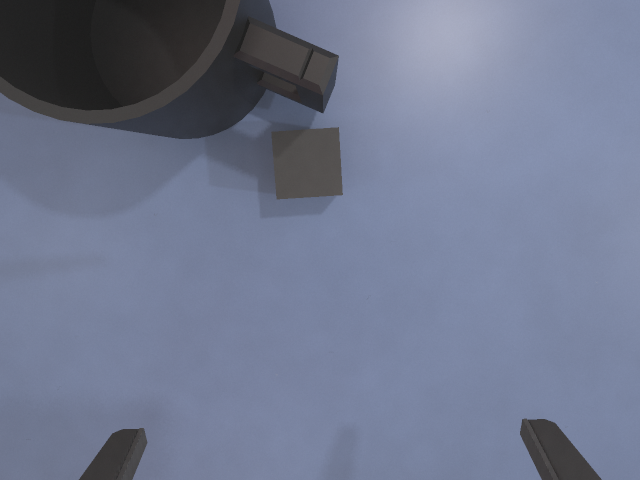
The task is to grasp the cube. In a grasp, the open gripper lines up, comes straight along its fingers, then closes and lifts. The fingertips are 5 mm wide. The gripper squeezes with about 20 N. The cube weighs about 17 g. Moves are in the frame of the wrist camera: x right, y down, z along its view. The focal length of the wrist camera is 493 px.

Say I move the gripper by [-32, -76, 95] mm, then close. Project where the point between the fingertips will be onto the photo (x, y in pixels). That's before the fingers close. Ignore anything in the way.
[250, 164]

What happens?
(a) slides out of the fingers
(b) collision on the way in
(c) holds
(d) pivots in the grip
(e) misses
c
